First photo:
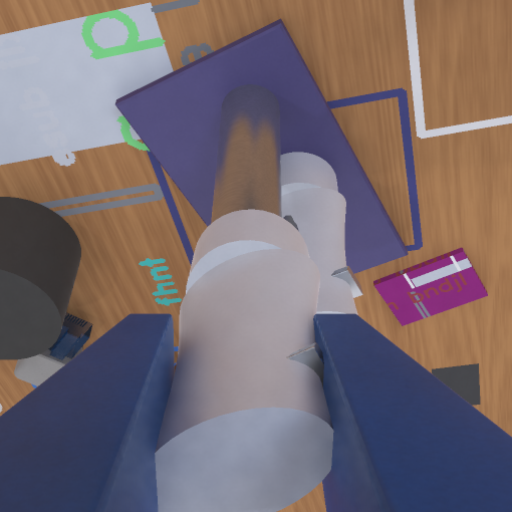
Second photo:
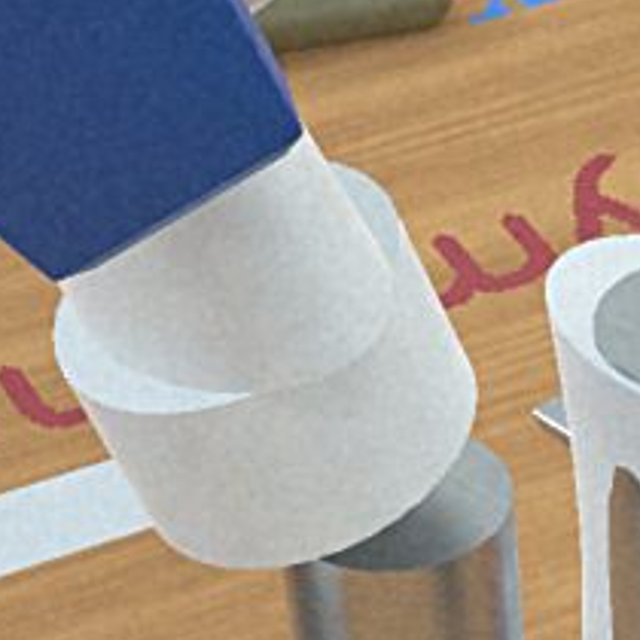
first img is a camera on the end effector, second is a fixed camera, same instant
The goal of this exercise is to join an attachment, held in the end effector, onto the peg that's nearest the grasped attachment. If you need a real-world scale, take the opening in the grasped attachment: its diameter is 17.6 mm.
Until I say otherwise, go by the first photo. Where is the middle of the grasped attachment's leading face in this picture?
[251, 262]

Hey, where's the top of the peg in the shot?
[245, 263]

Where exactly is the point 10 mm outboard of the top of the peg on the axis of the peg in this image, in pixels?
[243, 297]

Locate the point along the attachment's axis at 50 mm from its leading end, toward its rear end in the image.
[239, 416]

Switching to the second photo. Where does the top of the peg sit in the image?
[393, 496]

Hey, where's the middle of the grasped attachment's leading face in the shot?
[310, 441]

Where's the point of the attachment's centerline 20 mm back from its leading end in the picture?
[195, 224]

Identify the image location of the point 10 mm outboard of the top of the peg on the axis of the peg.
[382, 379]

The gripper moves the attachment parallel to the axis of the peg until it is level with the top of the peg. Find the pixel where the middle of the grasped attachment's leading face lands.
[317, 496]

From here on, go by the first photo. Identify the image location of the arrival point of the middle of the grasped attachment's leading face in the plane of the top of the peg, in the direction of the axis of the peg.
[252, 246]

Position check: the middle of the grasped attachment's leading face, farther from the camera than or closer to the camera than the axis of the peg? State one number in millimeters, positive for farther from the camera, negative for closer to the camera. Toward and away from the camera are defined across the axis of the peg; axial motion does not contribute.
-5.1

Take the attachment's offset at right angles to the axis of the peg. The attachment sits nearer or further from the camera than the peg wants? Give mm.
Nearer, 5.1 mm.

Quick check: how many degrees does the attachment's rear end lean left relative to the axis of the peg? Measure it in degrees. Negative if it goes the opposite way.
1

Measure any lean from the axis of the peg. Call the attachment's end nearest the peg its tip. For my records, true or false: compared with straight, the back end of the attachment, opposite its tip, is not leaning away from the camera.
True

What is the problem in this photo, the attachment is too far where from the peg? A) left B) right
B
